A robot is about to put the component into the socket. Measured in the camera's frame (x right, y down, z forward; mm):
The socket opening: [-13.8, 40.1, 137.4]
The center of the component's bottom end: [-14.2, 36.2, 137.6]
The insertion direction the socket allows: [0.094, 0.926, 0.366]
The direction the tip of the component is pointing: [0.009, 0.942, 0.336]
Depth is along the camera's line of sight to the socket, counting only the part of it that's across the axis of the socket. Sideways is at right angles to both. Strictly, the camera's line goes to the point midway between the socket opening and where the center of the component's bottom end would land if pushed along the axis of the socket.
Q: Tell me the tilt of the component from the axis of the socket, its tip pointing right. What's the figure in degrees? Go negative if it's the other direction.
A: -5
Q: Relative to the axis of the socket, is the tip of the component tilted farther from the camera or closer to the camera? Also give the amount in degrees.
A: 1° closer
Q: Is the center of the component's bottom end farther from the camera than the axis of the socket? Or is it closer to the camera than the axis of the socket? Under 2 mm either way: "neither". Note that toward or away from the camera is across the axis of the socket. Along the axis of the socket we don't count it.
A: neither
